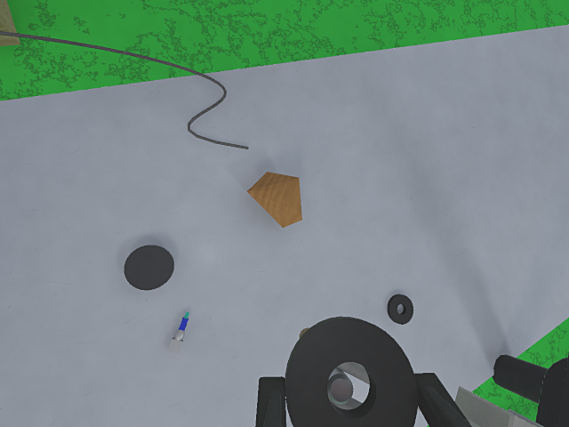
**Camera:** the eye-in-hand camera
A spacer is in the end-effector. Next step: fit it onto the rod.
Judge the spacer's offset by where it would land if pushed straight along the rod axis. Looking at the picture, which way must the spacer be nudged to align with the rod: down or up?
Down

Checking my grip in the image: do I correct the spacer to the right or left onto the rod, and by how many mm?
Left, 2 mm

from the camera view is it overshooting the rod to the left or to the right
to the right
